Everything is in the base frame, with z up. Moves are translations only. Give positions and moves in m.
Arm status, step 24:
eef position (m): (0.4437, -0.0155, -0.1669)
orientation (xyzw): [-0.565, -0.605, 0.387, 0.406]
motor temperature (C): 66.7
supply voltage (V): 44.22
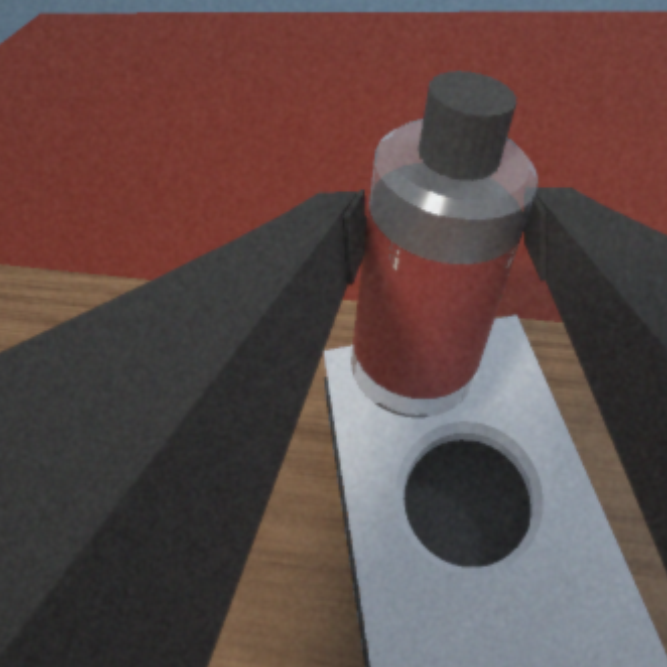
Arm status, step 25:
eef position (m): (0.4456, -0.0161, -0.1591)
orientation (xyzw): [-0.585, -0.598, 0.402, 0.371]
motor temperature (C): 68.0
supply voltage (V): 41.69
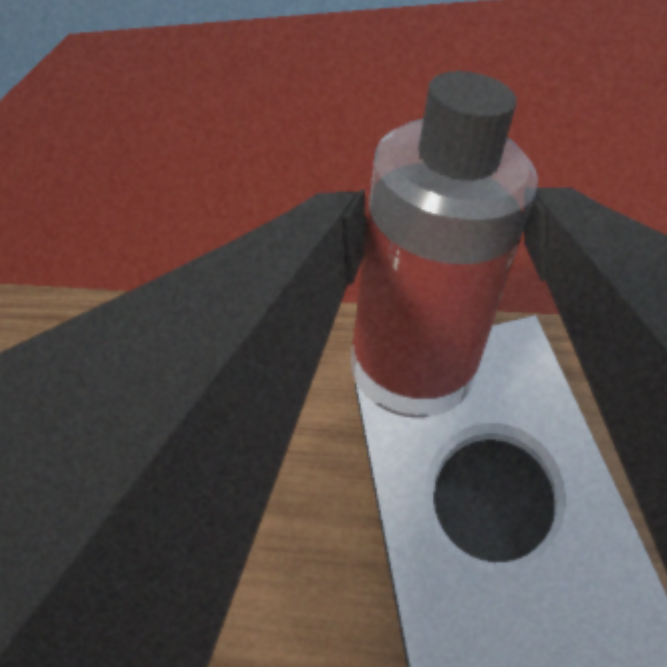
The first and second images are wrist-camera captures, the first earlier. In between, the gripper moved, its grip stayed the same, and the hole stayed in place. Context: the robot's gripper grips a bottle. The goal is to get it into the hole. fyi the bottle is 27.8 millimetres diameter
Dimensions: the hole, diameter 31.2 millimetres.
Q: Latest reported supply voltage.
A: 41.69 V
